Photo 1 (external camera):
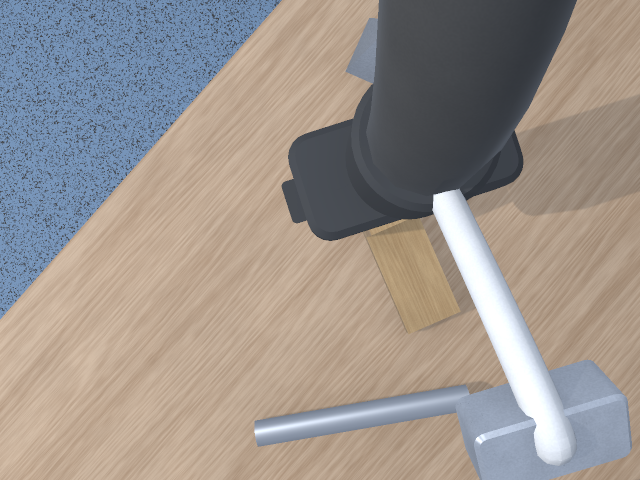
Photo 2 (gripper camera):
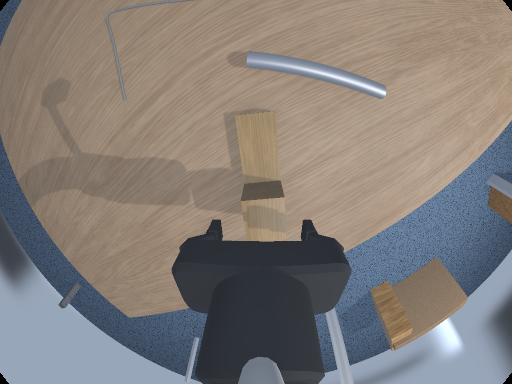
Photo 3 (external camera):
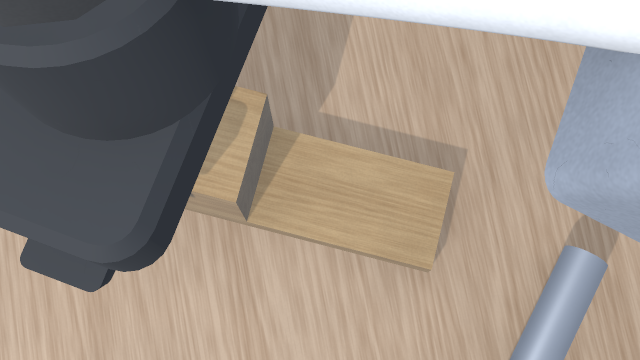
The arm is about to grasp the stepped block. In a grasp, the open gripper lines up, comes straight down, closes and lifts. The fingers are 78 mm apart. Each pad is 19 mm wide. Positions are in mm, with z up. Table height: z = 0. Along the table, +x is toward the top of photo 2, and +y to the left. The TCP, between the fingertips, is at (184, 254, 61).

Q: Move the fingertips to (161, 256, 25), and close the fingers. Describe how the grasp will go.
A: It's held firmly, and lifts cleanly.
